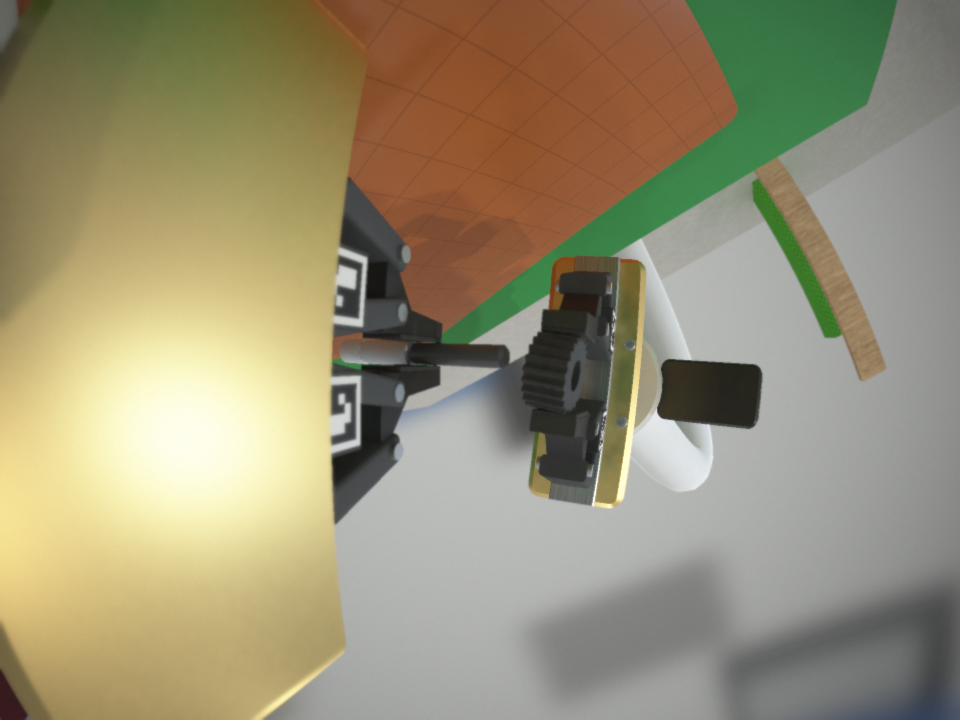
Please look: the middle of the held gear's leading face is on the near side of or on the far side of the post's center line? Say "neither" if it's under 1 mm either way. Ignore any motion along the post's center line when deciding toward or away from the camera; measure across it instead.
Far side
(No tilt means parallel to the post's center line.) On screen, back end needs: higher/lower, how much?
Higher, 8°
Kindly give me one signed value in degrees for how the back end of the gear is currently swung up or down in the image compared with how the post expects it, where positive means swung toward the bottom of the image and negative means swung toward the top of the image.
+8°
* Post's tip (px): (506, 356)
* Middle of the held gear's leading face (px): (536, 368)
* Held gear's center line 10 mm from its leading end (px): (568, 374)
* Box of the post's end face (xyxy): [503, 348, 510, 365]
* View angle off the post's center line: 66 degrees
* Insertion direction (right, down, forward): [-0.89, -0.03, 0.46]
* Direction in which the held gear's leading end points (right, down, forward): [-0.87, -0.16, 0.46]
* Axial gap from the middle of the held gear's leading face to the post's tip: 8.0 mm
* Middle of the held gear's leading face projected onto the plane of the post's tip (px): (511, 367)
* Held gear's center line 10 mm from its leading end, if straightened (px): (569, 369)
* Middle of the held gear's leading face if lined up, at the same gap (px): (532, 357)
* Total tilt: 8 degrees
